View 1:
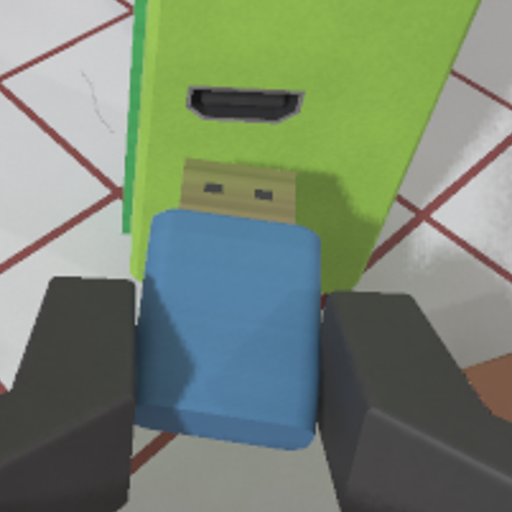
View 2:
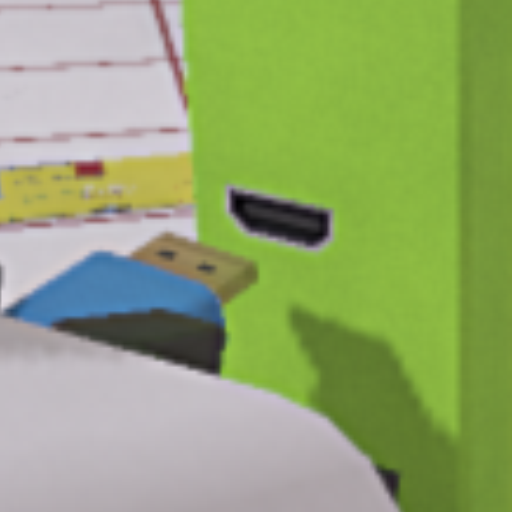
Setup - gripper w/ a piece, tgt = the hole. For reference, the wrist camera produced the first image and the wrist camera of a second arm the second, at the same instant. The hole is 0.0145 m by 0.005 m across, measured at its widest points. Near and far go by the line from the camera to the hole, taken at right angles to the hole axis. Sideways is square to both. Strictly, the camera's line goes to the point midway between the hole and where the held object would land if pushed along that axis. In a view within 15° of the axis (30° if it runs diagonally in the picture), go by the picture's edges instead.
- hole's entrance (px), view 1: (243, 105)
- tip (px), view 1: (237, 173)
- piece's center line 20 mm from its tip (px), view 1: (227, 317)
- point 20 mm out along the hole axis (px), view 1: (255, 219)
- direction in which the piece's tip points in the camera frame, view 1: [0.14, -0.81, 0.57]
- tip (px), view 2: (214, 260)
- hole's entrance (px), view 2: (279, 219)
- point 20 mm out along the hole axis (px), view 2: (177, 280)
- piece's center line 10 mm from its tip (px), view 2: (155, 301)
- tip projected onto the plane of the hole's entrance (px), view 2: (270, 227)
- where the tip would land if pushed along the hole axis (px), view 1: (232, 111)

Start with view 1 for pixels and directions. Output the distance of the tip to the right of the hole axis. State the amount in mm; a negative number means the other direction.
-1.6

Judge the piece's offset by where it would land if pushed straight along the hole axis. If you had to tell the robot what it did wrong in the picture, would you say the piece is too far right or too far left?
I'd say it's too far left.

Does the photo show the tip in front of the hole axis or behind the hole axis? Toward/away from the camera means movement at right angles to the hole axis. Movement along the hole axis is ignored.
behind

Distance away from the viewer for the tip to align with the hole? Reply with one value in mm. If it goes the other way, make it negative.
-1.0

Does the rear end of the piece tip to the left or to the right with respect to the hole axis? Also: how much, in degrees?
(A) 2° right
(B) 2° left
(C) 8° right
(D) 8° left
D

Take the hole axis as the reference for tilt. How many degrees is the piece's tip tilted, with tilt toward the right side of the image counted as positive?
8°

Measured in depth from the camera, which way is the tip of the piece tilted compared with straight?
Toward the camera

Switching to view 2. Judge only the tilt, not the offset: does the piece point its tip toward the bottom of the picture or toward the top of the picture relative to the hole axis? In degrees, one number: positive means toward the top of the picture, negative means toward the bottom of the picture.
+3

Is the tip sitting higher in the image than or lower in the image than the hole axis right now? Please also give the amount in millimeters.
0.3 mm lower

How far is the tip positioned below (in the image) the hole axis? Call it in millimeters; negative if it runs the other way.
+0.3

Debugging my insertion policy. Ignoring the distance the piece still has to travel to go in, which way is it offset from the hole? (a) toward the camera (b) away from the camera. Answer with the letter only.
b

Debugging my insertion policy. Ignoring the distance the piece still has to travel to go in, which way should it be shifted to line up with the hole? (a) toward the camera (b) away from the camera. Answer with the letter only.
a
